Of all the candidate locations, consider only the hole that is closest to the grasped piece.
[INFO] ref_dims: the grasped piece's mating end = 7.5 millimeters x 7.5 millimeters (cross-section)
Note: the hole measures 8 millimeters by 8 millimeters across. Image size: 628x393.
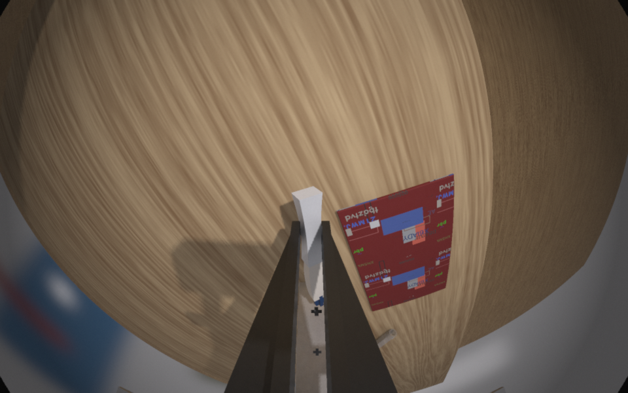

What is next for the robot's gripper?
Swing the grasped piece's tail end 6° right and 4° toward the camera, pivoting on its leading end. Twist it 28° clockwise, as seen from its tail end. Move the grasped piece 2.1 mm left. Then guide it straight in.

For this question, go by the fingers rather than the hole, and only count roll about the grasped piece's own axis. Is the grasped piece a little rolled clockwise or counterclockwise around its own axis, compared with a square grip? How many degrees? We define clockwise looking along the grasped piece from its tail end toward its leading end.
Unclear from this view: somewhere between 15° counterclockwise and 43° counterclockwise. A closer look or another angle would help.

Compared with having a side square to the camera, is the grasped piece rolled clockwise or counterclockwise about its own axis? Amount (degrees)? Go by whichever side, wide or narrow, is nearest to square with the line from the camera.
Can't tell exactly from this view: probably between 8° counterclockwise and 36° counterclockwise. I'd look again from closer, or from another side.
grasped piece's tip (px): (319, 303)
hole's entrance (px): (316, 311)
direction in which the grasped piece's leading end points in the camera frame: [0.09, 0.89, 0.45]
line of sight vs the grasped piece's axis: 36°
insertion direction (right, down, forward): [-0.01, 0.85, 0.52]
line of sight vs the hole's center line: 30°
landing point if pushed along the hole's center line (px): (319, 311)
